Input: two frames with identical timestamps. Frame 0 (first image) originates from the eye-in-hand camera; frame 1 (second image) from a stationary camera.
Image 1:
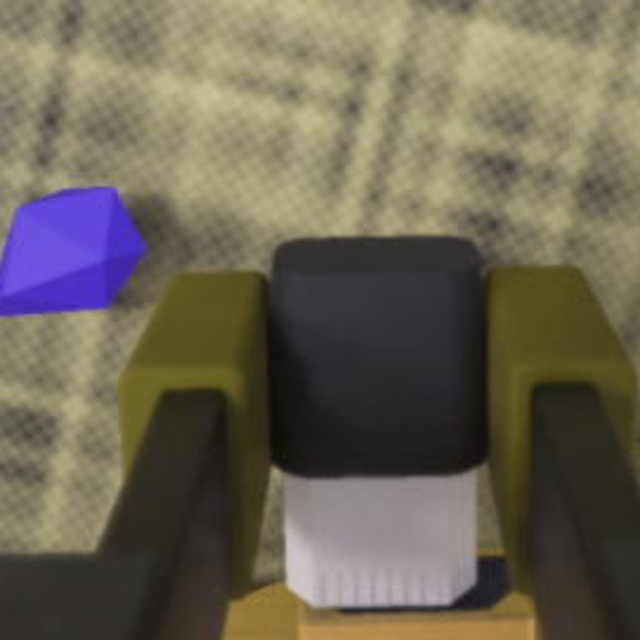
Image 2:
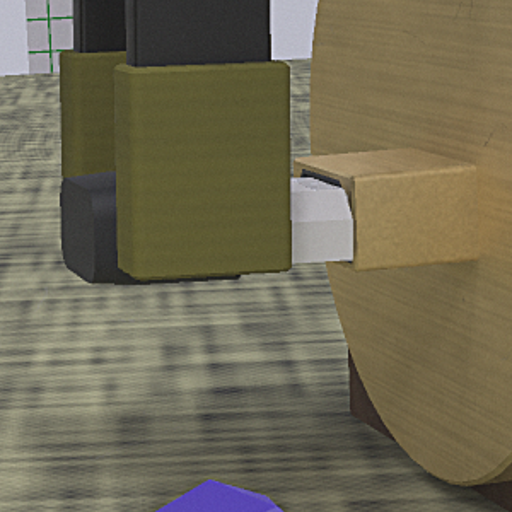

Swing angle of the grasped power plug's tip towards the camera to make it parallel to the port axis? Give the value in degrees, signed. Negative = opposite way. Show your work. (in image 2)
If it were straight, the grasped power plug would be seen about 70° from end-on
It's seen about 71° from end-on
Its rear end leans 71 - 70 = 1° farther from the camera, so its tip points closer to the camera
Final answer: -1
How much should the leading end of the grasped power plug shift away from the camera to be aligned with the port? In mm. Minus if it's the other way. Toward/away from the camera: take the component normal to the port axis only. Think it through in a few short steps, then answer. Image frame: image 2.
Image 2: tip at (328, 216), port at (322, 213)
Image 1: tip at (381, 582), port at (414, 584)
Let g be the gap along the axis, d the offset away from image 2's camera, and s the offset downward in image 2
s ≈ 0.5 mm
In image 2 it looks -0.8 mm out along the axis: 0.94 g + 0.34 d = -0.8
In image 1 it looks -3.4 mm across the axis (right is positive): 0.98 d - 0.19 s = -3.4
Solving: g = 0.4 mm, d = -3.4 mm
Final answer: 3.4
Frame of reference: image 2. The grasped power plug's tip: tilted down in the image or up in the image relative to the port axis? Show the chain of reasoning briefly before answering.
Tip at (328, 216)
30 mm back along its center line: (115, 227)
If it were straight, that would be at (116, 235)
The difference has a component of 7.9 px up in the image
At about 7.42 px/mm, that's 7.9 / 7.42 = 1.1 mm
Its rear end leans asin(1.1 / 30) = 2° that way, so its tip points down in the image
Final answer: down
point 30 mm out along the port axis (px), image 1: (407, 304)
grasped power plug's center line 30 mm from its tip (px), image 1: (376, 305)
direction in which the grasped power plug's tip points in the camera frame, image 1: [0.01, 0.98, 0.20]
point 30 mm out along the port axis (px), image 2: (112, 232)
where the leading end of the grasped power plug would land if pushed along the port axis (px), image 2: (331, 215)
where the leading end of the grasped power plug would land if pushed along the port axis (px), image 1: (381, 585)
